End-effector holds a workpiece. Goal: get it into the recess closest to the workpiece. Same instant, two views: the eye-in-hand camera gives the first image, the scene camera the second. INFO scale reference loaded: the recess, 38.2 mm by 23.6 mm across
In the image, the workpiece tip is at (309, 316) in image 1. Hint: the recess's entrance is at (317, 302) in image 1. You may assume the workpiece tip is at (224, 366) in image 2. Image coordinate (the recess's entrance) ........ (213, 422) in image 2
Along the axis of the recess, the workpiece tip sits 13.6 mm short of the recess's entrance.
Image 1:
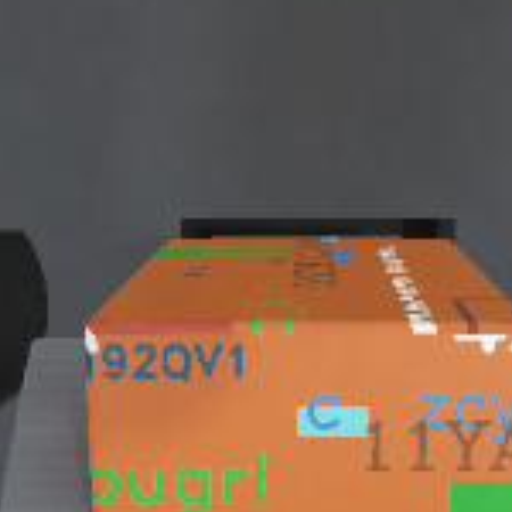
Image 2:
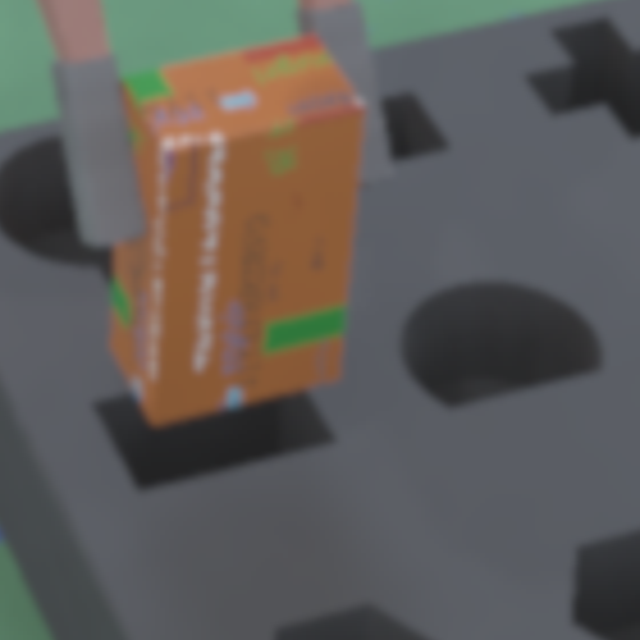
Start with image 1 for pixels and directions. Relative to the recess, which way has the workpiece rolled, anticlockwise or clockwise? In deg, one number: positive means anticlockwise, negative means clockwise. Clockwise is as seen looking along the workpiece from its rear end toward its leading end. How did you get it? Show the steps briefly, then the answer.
Across its leading end, its midline runs from (179, 316) to (439, 316)
Matched to the recess, that would run from (179, 316) to (439, 316)
So it's rolled about 0°
Answer: 0

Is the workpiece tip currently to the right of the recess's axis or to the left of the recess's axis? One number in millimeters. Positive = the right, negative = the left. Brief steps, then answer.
Leading end at (309, 316), recess at (317, 302)
Gap along the axis ≈ 13.6 mm
Pushed straight in, it lands at (309, 300)
Its miss has a component of 8.4 px to the left
Scale that way ≈ 7.15 px/mm
Offset = 8.4 / 7.15 = 1.2 mm
Answer: -1.2
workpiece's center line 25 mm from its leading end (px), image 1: (309, 355)
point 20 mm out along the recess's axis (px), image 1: (318, 326)
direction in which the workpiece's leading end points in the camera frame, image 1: [0.00, -0.26, 0.96]
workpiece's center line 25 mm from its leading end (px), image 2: (231, 261)
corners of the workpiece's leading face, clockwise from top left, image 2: (115, 352), (290, 310), (333, 380), (155, 424)
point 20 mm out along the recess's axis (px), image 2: (219, 341)
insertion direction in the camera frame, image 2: [-0.02, 0.79, 0.62]
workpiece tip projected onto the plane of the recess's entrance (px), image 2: (220, 421)
